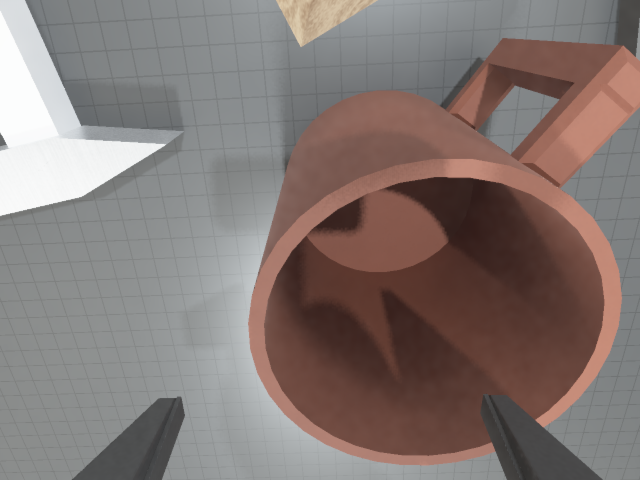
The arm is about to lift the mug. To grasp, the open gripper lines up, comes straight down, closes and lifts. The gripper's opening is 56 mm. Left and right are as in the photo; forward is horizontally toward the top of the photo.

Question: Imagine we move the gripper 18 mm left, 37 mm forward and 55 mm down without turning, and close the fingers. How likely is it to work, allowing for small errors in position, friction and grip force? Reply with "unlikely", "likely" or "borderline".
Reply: unlikely
